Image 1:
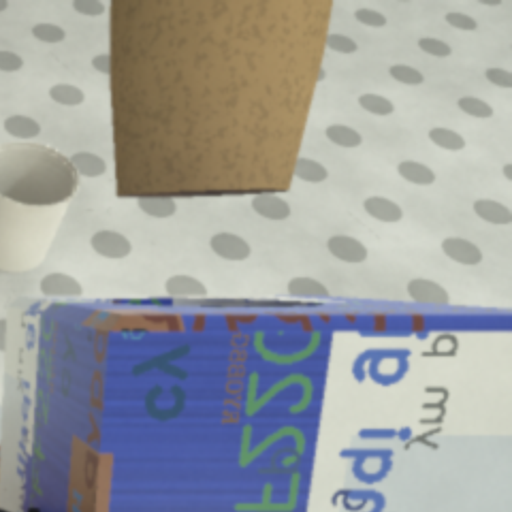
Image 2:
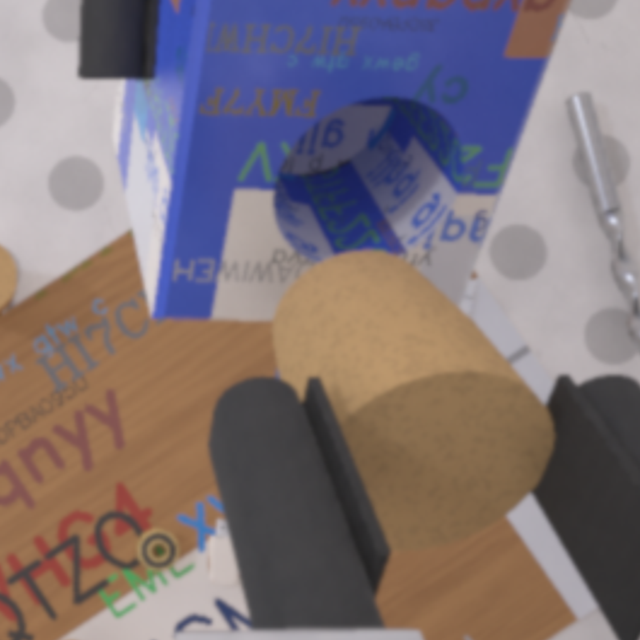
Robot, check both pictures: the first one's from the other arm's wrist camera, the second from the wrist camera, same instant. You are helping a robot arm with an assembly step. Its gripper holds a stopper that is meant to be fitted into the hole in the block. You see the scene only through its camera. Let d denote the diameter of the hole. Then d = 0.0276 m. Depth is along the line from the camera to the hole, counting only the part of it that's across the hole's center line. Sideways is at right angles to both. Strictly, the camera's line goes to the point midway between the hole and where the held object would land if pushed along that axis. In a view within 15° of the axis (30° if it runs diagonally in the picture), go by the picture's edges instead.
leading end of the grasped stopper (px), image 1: [200, 193]
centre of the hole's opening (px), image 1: [204, 302]
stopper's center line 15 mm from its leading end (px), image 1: [211, 75]
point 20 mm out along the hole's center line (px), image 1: [222, 135]
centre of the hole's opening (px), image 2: [367, 187]
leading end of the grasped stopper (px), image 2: [349, 319]
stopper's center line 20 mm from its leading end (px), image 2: [395, 402]
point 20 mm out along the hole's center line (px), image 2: [410, 257]
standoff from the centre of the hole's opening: 14.2 mm
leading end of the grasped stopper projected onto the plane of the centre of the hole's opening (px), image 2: [325, 268]
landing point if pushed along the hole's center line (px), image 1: [189, 298]

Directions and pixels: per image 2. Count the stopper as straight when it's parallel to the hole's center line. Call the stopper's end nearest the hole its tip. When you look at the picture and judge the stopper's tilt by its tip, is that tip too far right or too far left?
The tip is too far left.

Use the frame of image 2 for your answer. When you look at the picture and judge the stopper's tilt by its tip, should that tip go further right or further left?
The tip should go further right.

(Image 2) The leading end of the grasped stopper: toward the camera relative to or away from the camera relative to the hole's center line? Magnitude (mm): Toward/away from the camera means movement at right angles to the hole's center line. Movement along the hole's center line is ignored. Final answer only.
9.2 mm away
